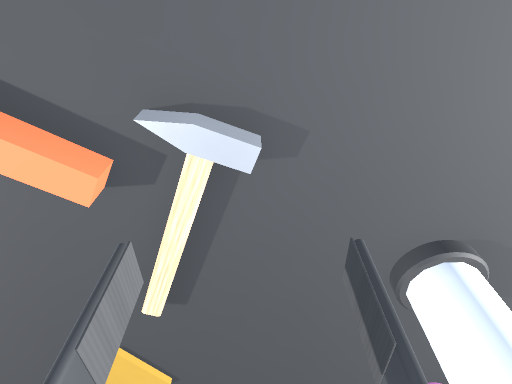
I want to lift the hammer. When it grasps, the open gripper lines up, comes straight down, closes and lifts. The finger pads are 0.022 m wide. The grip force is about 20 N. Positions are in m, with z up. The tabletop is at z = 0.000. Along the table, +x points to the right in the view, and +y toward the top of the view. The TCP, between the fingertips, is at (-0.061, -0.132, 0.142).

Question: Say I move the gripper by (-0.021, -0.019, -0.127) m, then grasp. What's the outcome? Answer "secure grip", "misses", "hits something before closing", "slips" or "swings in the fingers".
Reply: secure grip

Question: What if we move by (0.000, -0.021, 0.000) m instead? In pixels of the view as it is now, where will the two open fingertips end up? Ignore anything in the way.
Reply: (148, 298) and (338, 295)

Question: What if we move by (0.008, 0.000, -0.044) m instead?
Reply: (180, 197) and (338, 195)

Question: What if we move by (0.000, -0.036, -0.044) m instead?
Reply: (175, 252) and (316, 249)

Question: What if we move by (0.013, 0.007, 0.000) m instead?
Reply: (168, 249) and (383, 245)

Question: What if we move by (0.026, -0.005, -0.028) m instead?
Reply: (215, 224) and (385, 221)

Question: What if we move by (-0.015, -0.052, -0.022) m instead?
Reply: (142, 302) and (292, 300)

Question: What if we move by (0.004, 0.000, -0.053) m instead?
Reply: (176, 189) and (327, 186)
